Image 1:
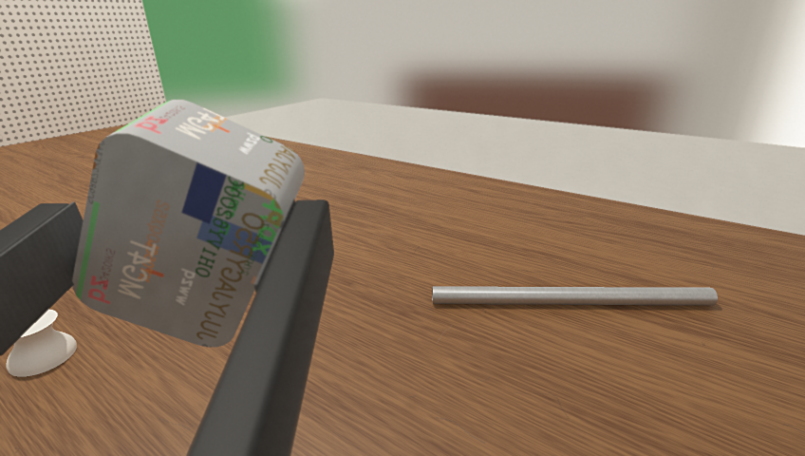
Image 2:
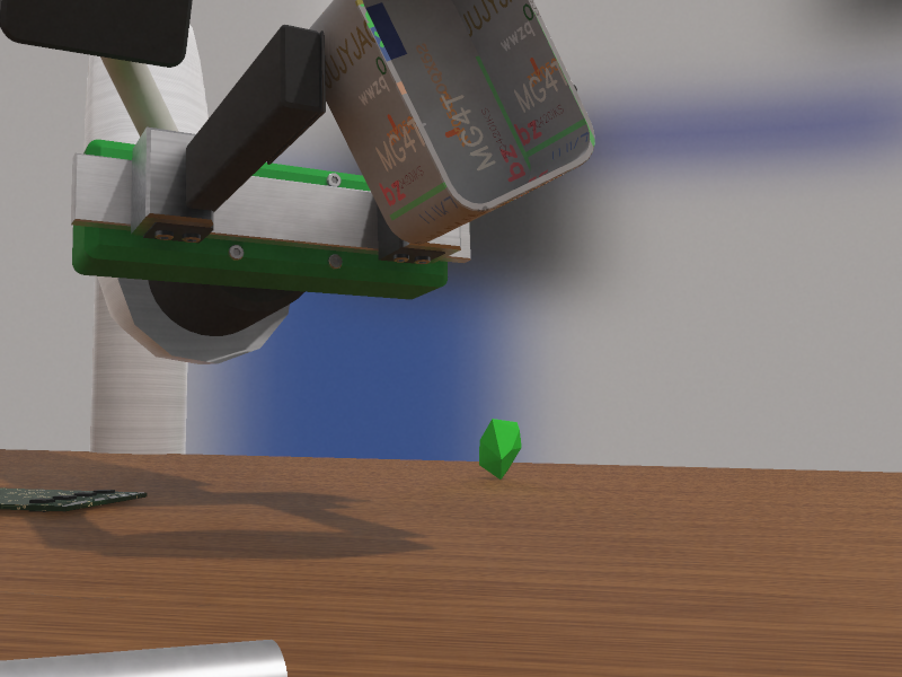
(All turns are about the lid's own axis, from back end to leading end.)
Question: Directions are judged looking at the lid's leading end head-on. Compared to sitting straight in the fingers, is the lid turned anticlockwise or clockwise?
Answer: Anticlockwise

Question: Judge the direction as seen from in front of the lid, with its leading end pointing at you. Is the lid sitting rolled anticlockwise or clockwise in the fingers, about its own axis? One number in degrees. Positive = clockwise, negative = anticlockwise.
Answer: -28.2

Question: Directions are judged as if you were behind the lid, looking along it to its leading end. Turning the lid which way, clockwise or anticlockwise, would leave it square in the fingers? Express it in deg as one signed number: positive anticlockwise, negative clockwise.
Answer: 28.2
